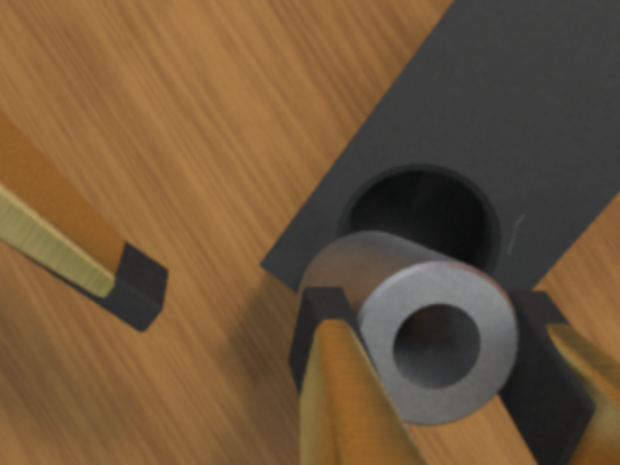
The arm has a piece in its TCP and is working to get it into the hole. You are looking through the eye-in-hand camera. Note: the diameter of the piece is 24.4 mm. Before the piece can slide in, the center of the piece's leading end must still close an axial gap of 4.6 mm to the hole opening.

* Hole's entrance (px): x=416, y=241
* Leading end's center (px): x=366, y=300
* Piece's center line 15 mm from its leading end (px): x=398, y=321
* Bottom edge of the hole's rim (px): x=410, y=309
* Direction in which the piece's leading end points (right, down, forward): [-0.03, -0.19, 0.98]
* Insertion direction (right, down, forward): [0.34, -0.20, 0.92]
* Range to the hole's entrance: 16.2 cm
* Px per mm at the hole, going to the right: 6.1
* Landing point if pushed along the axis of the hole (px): x=367, y=294
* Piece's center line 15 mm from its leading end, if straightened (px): x=361, y=321
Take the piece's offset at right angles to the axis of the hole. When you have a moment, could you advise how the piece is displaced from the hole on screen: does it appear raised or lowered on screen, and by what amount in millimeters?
Lowered, 10.1 mm
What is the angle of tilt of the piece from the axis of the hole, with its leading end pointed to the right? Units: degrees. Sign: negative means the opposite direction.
-22
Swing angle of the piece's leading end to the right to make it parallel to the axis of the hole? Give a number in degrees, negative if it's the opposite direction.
22
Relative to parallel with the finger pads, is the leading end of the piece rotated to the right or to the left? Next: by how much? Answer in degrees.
0 deg
